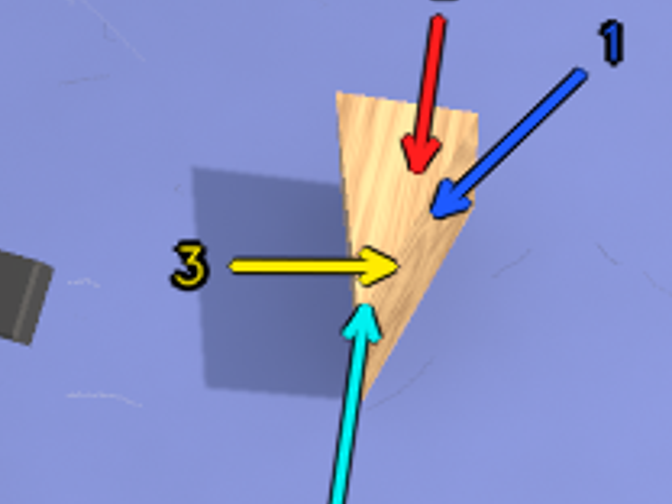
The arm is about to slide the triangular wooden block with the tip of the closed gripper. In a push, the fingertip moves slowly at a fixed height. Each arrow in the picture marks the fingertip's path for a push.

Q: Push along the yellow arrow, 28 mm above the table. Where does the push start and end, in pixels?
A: From (235, 265) to (390, 266)

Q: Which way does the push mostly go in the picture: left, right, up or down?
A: right

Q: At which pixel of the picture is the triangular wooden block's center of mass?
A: (392, 217)

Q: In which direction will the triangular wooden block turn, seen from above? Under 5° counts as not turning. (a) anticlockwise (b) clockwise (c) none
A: a
